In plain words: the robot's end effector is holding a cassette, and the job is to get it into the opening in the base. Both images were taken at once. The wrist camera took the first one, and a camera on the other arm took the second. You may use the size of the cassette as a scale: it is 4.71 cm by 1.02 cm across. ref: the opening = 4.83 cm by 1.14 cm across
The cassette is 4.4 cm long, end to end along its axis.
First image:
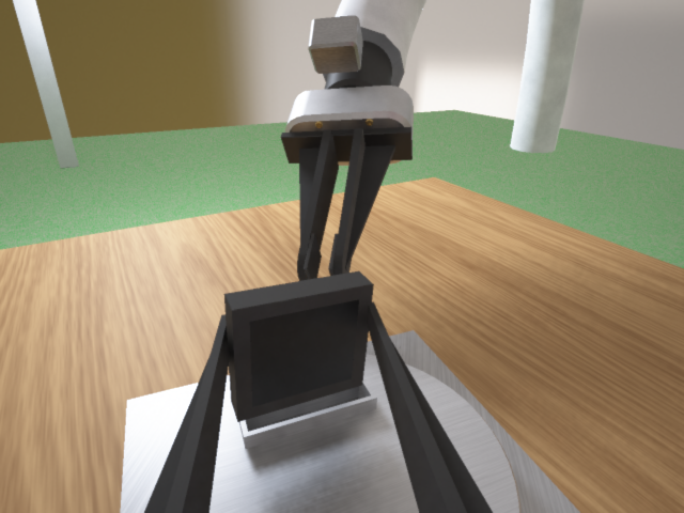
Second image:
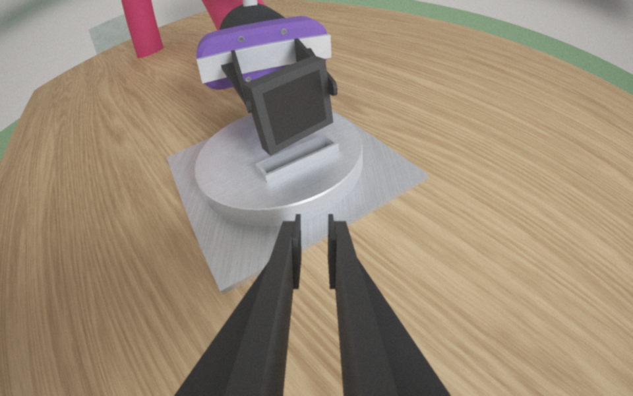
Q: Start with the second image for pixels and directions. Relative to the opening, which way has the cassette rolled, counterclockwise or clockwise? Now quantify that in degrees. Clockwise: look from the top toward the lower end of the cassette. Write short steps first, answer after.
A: Across its lower end, its midline runs from (266, 152) to (328, 119)
Matched to the opening, that would run from (265, 151) to (330, 120)
So it's rolled about 4° counterclockwise
=> 4 deg counterclockwise
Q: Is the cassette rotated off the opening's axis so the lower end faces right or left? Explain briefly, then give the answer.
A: Lower end at (298, 135)
30 mm back along its center line: (289, 92)
If it were straight, that would be at (292, 91)
The difference has a component of 2.7 px left
At about 1.77 px/mm, that's 2.7 / 1.77 = 1.5 mm
Its top leans asin(1.5 / 30) = 3° that way, so its lower end points right
=> Right
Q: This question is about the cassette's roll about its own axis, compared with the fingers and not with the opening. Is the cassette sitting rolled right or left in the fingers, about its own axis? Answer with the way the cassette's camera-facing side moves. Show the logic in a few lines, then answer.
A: Across its lower end, its midline runs from (266, 152) to (328, 119)
Square in the fingers, that would run from (262, 146) to (334, 124)
So it's rolled about 18° right
=> Right
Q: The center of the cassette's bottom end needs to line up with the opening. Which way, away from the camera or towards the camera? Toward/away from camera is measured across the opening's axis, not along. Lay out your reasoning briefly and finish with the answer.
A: The second image: lower end at (298, 135), opening at (297, 153)
The first image: lower end at (299, 393), opening at (308, 402)
Let g be the gap along the axis, d the offset away from the second image's camera, and s the offset to the right in the second image
s ≈ 2.4 mm
In the second image it looks 10.8 mm out along the axis: 0.81 g + 0.58 d = 10.8
In the first image it looks 3.2 mm out along the axis: 0.7 g - 0.7 d + 0.1 s = 3.2
Solving: g = 9.5 mm, d = 5.3 mm
=> Towards
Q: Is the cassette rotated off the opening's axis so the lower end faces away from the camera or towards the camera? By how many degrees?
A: 1 deg away
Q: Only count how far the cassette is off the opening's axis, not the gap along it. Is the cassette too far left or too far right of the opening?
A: right
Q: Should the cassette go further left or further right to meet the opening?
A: left
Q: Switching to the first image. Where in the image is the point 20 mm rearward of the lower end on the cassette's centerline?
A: (300, 349)
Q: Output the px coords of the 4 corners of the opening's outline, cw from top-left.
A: (242, 408), (359, 376), (371, 395), (248, 431)
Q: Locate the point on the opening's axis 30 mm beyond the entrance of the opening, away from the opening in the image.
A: (306, 339)
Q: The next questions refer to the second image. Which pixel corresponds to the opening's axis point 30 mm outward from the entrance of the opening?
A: (291, 110)
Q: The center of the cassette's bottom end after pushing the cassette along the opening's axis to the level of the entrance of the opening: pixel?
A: (300, 147)
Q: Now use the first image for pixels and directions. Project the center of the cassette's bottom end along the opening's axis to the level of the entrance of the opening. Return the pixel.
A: (299, 412)
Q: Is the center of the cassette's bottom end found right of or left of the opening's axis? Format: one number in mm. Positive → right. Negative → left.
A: -3.2
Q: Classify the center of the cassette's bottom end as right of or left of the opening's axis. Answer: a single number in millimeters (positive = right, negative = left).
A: -3.2
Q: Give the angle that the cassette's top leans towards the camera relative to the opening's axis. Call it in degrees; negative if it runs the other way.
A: -1
